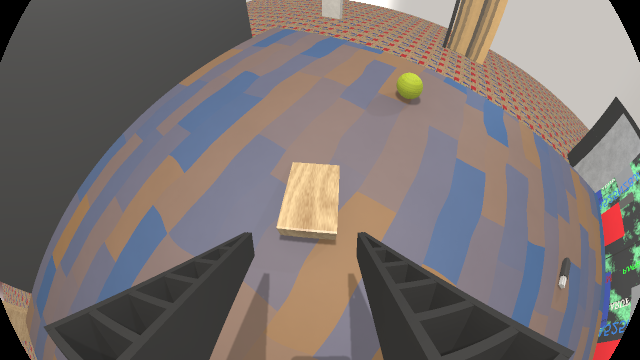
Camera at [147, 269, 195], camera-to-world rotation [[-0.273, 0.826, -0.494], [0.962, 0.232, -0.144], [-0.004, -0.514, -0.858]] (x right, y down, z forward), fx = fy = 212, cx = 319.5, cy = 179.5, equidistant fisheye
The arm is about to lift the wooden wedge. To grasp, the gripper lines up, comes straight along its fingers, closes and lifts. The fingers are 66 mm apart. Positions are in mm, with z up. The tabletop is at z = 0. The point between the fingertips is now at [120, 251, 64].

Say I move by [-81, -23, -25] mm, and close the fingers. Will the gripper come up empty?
Yes.
